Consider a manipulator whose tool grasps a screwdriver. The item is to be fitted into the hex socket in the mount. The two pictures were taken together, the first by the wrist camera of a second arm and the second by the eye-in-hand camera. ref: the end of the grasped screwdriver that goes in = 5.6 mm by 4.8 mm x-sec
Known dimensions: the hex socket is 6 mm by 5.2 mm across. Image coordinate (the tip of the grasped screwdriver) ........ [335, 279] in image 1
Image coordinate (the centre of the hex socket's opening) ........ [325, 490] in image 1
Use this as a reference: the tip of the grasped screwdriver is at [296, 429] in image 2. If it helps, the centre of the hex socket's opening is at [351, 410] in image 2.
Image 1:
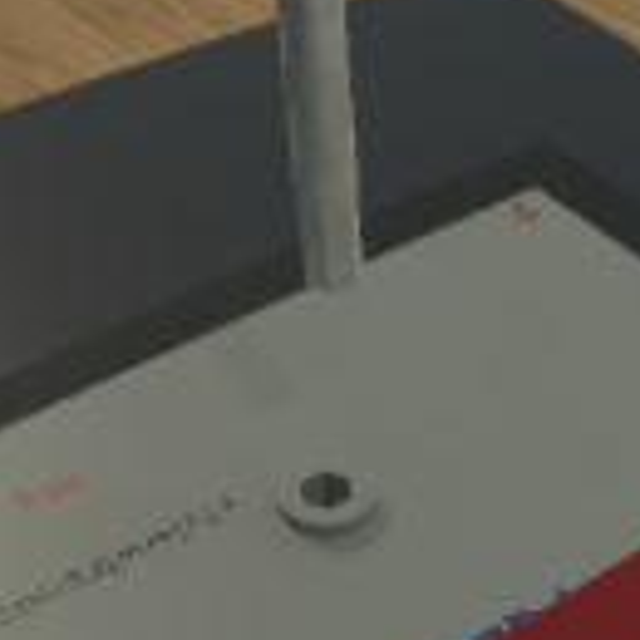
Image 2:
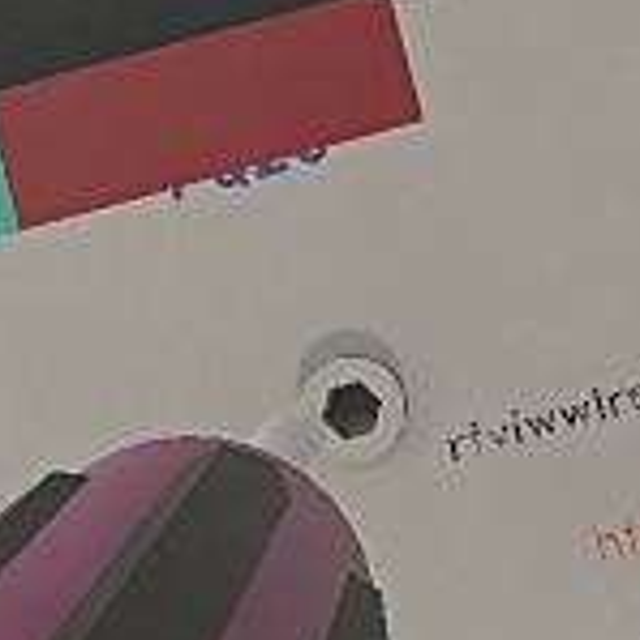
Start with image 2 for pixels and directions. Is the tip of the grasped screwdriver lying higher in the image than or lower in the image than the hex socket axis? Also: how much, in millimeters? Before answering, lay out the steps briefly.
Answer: Tip at [296, 429], hex socket at [351, 410]
Gap along the axis ≈ 29.3 mm
Pushed straight in, it lands at [344, 380]
Its miss has a component of 30.6 px toward the top of the picture
Scale that way ≈ 10.39 px/mm
Offset = 30.6 / 10.39 = 2.9 mm
Answer: Higher, 2.9 mm
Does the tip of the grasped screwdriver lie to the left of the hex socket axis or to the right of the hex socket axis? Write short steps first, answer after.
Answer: Tip at [296, 429], hex socket at [351, 410]
Gap along the axis ≈ 29.3 mm
Pushed straight in, it lands at [344, 380]
Its miss has a component of 7.3 px to the left
Scale that way ≈ 10.46 px/mm
Offset = 7.3 / 10.46 = 0.7 mm
Answer: Left
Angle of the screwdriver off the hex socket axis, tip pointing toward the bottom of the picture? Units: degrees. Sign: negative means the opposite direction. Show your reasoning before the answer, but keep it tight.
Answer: Tip at [296, 429]
50 mm back along its center line: [213, 576]
If it were straight, that would be at [170, 560]
The difference has a component of 16.7 px toward the bottom of the picture
At about 16.13 px/mm, that's 16.7 / 16.13 = 1.0 mm
Its tail end leans asin(1.0 / 50) = 1° that way, so its tip points toward the top of the picture
Answer: -1
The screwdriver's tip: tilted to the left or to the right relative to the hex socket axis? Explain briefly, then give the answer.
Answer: Tip at [296, 429]
50 mm back along its center line: [213, 576]
If it were straight, that would be at [170, 560]
The difference has a component of 42.8 px to the right
At about 16.23 px/mm, that's 42.8 / 16.23 = 2.6 mm
Its tail end leans asin(2.6 / 50) = 3° that way, so its tip points to the left
Answer: Left
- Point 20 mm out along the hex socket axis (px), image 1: [319, 341]
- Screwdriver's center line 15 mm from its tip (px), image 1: [322, 141]
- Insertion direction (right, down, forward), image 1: [-0.05, 0.76, 0.65]
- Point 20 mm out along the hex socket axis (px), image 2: [321, 445]
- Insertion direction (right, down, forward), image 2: [-0.05, 0.05, 1.00]
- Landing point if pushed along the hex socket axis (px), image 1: [342, 506]
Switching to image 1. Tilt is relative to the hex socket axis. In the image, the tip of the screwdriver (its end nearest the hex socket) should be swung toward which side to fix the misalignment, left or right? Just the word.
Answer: left
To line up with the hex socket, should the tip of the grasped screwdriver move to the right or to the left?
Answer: Left
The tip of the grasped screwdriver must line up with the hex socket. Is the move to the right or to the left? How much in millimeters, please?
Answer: Left, 1.6 mm
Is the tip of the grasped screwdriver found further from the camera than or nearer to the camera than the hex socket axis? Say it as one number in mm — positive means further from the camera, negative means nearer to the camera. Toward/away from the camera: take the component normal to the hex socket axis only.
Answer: -2.6
